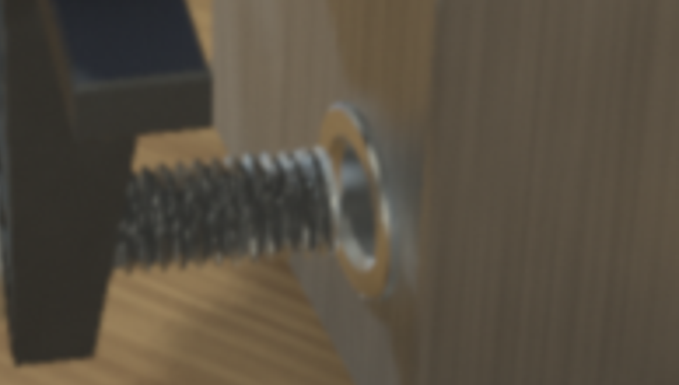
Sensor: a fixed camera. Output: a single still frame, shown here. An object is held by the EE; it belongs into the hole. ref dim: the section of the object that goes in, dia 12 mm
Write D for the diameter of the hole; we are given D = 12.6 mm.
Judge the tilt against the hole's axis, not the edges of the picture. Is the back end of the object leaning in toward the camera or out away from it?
away

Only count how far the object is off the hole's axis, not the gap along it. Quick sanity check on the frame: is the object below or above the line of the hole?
Above

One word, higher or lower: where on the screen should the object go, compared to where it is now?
lower

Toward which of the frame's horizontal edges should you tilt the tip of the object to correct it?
Toward the top edge

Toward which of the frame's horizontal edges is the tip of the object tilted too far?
Toward the bottom edge

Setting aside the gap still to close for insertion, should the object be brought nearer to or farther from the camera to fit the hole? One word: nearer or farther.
farther

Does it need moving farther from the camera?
Yes.
